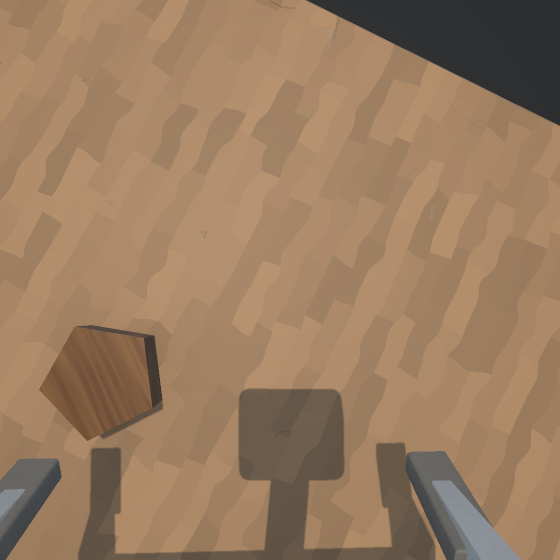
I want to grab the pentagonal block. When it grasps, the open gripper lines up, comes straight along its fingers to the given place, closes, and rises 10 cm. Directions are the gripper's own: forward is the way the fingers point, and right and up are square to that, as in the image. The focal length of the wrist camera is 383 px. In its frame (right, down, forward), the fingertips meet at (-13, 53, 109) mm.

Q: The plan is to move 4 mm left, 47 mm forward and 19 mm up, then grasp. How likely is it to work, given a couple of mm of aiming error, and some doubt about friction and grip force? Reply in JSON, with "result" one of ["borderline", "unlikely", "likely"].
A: {"result": "unlikely"}

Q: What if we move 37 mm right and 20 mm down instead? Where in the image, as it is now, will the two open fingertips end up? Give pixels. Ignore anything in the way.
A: (195, 520) and (518, 512)

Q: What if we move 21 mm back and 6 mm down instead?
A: (17, 556) and (434, 545)

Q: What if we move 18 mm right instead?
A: (124, 466) and (466, 459)
